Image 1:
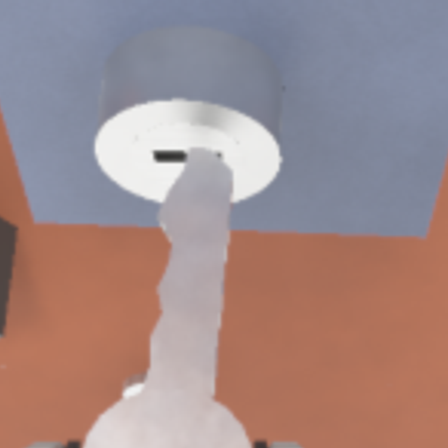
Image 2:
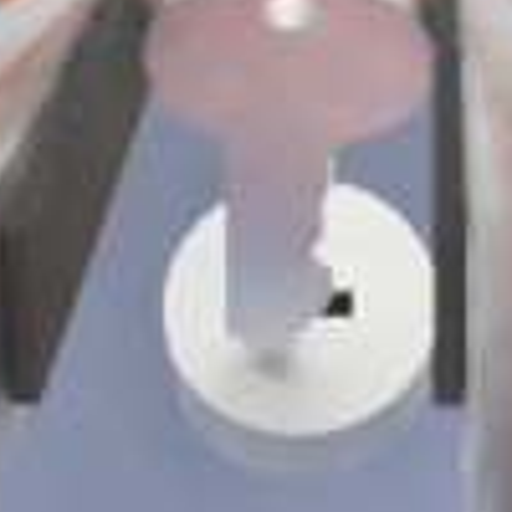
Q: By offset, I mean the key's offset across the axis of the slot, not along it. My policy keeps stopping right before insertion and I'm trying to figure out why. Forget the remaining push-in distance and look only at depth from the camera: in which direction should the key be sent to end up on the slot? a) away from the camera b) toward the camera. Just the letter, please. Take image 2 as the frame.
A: a
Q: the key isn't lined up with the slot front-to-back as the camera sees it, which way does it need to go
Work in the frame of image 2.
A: back, away from the camera
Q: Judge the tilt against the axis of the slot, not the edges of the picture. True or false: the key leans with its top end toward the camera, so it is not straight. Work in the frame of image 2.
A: False
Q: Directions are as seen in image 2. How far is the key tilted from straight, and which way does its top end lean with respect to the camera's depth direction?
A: 6 degrees, top end away from the camera
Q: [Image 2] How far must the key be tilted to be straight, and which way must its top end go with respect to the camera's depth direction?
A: 6 degrees, top end toward the camera
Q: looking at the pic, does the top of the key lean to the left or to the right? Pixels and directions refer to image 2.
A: right
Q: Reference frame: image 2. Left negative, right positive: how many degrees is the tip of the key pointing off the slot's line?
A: -3°
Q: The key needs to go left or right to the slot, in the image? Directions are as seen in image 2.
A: Right
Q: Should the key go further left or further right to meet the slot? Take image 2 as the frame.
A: right
